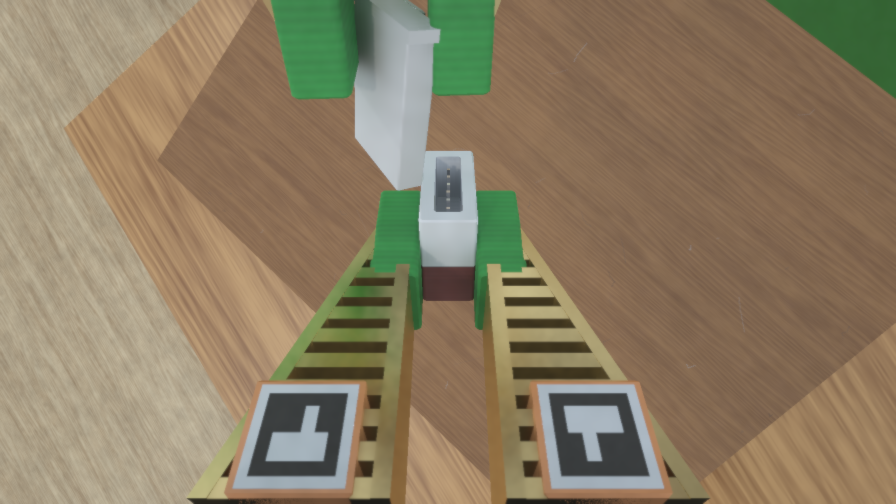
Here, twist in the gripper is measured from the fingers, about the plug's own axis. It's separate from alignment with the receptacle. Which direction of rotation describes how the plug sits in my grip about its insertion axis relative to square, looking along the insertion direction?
Counterclockwise
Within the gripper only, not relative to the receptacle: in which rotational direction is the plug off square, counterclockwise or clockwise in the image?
Counterclockwise
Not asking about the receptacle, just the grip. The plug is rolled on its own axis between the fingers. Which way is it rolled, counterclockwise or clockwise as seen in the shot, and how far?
Counterclockwise, 27.2°
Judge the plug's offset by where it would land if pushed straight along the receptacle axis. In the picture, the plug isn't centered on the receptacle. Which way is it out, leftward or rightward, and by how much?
Leftward, 12.8 mm
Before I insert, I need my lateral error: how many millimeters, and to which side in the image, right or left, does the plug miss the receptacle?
12.8 mm, left
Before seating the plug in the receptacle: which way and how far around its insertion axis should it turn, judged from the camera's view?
clockwise 30.5°
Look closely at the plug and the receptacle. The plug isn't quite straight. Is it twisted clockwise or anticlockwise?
anticlockwise
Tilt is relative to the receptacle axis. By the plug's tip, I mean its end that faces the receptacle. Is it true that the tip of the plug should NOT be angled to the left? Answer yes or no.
yes
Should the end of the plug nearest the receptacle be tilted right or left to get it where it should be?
right
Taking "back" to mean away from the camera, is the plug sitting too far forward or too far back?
too far forward
